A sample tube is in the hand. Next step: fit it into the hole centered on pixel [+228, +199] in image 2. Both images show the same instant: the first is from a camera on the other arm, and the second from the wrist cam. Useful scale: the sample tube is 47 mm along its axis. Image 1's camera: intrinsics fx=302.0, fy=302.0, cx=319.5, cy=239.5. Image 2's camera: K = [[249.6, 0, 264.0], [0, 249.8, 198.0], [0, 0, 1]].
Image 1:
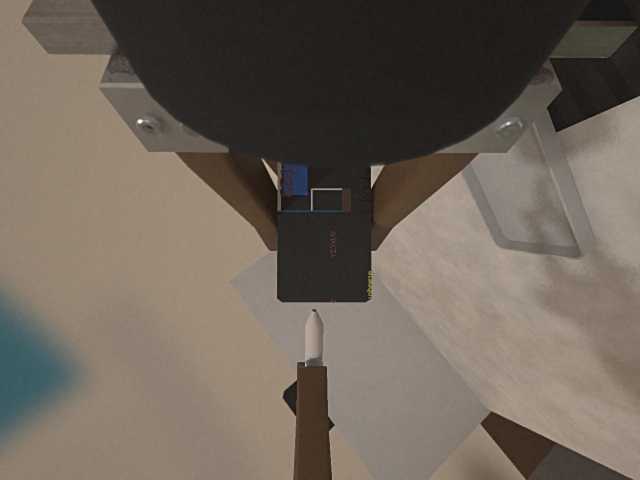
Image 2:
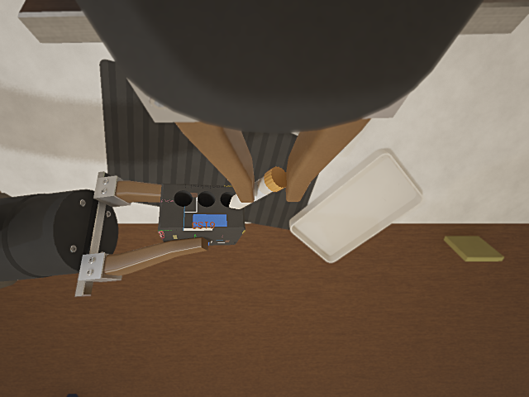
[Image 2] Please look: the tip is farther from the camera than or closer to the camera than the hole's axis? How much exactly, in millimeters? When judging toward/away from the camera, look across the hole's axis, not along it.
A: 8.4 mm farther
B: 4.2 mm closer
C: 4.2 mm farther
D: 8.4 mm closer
D
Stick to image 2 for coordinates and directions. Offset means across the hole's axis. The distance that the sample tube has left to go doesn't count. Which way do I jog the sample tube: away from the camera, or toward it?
away
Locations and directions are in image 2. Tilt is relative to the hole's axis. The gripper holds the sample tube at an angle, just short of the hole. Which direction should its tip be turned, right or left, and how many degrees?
Right, 22.0 degrees
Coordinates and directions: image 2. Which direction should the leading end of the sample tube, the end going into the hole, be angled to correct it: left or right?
right
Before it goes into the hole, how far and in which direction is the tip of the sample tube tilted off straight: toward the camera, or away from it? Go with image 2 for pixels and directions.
7.4° toward the camera
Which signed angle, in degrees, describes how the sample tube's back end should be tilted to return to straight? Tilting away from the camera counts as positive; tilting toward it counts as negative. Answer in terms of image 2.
-7.4°
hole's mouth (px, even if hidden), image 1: (332, 287)
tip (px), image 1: (314, 310)
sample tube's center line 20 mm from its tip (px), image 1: (314, 344)
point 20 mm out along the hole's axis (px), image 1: (332, 329)
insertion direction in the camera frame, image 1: [0.00, -1.00, 0.03]
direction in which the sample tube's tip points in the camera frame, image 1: [0.01, -0.93, -0.36]
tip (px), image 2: (230, 206)
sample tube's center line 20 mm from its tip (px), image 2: (248, 195)
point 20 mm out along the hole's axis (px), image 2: (232, 187)
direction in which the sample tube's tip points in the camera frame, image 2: [-0.61, 0.32, 0.72]
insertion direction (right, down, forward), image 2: [-0.25, 0.37, 0.89]
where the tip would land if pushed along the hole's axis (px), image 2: (228, 211)
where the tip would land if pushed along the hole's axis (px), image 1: (314, 287)
